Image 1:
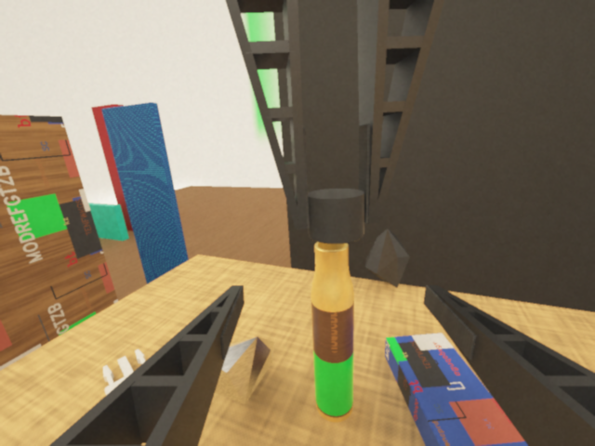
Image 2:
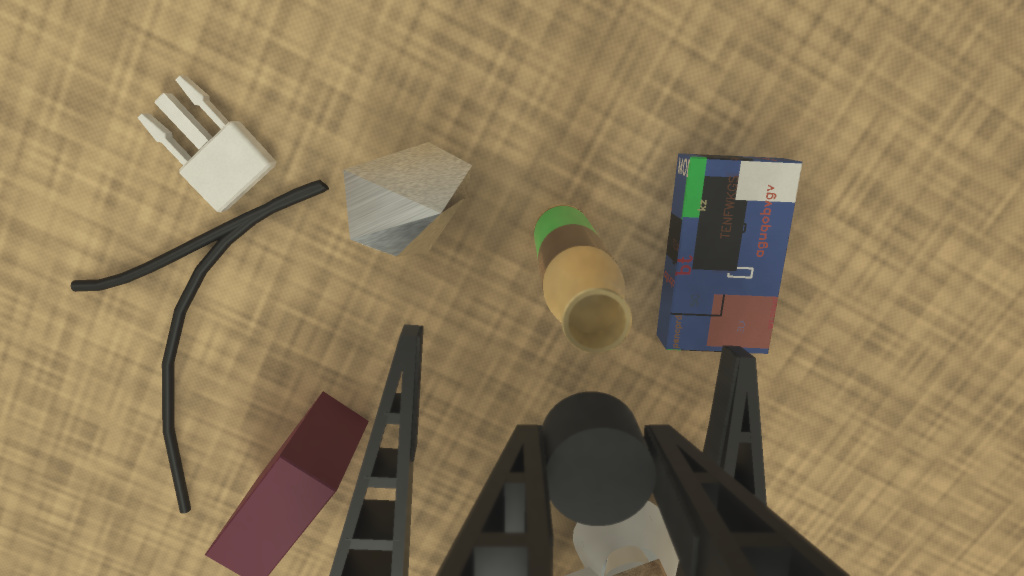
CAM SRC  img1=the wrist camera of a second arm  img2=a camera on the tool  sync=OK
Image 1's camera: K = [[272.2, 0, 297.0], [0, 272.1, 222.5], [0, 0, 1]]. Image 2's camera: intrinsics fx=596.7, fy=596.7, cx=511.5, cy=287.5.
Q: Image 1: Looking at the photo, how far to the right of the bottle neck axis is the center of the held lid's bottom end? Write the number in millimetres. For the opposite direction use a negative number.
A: 2.1
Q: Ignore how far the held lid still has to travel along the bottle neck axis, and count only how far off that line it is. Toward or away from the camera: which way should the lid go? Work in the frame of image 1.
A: Away from the camera
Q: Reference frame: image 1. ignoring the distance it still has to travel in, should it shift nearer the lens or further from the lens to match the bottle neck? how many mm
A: further from the lens, 23.1 mm
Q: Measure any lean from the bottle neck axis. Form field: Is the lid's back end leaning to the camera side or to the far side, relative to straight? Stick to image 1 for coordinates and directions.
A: The back end leans 2° to the far side.
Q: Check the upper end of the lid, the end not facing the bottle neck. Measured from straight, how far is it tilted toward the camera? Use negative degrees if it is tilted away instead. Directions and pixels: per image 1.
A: -2°
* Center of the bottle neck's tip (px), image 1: (331, 244)
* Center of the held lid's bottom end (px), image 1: (335, 234)
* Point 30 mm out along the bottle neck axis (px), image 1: (330, 187)
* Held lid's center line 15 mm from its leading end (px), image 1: (335, 199)
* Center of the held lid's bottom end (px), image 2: (589, 435)
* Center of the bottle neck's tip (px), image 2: (597, 321)
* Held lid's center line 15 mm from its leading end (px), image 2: (598, 471)
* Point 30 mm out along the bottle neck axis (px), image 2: (617, 373)
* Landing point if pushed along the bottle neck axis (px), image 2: (582, 406)
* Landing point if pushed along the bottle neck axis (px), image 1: (336, 265)
